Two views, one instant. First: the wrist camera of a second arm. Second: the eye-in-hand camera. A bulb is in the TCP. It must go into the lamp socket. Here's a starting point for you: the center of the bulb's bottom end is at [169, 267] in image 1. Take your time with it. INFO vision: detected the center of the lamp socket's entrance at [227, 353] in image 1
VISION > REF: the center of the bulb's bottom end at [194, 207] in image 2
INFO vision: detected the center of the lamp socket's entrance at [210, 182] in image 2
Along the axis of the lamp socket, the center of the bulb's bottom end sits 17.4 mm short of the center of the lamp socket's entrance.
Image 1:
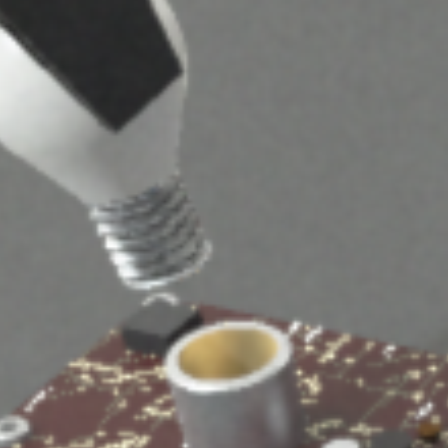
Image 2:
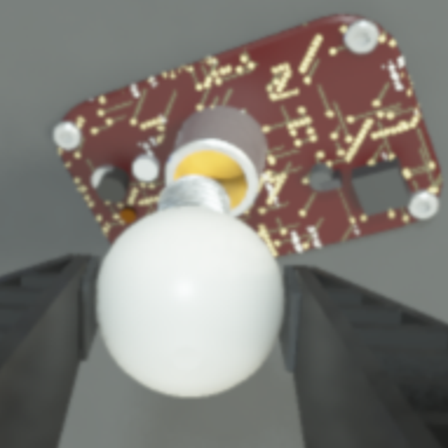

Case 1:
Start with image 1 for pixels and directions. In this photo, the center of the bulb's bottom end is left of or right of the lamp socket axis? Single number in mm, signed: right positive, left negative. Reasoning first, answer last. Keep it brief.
Leading end at [169, 267], lamp socket at [227, 353]
Gap along the axis ≈ 17.4 mm
Pushed straight in, it lands at [195, 368]
Its miss has a component of 35.0 px left
Scale that way ≈ 6.69 px/mm
Offset = 35.0 / 6.69 = 5.2 mm
Final answer: -5.2

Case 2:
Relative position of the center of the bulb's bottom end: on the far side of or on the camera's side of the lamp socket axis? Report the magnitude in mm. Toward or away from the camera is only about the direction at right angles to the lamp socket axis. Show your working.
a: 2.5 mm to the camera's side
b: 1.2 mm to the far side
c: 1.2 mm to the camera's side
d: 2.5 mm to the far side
Image 1: leading end at [169, 267], lamp socket at [227, 353]
Image 2: leading end at [194, 207], lamp socket at [210, 182]
Let g be the gap along the axis, d the offset away from image 1's camera, and s the offset to the right in image 1
s ≈ -5.2 mm
In image 1 it looks 13.7 mm out along the axis: 0.86 g + 0.51 d + 0.01 s = 13.7
In image 2 it looks -1.6 mm across the axis (right is positive): 0.99 d - 0.17 s = -1.6
Solving: g = 17.5 mm, d = -2.5 mm
Final answer: a

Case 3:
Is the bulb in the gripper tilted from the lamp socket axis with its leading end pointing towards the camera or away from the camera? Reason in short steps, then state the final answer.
If it were straight, the bulb would be seen about 62° from end-on
It's seen about 68° from end-on
Its back end leans 68 - 62 = 6° away from the camera, so its leading end points towards the camera
Final answer: towards

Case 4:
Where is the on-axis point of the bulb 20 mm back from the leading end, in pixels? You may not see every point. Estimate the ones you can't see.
[110, 140]

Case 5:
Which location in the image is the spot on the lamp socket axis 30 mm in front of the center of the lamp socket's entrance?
[183, 174]

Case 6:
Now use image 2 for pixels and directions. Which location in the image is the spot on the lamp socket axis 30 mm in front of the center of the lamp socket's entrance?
[182, 272]

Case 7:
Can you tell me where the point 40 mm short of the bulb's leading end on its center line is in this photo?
[187, 332]

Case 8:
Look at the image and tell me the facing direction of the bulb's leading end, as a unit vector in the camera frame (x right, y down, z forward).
[0.07, -0.52, 0.85]

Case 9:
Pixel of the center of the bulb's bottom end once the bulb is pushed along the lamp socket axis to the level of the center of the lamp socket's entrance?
[210, 158]

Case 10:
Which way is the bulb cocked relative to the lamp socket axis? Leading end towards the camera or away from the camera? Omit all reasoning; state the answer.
away

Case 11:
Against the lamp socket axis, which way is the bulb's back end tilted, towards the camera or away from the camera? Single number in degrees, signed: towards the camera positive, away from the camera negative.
9
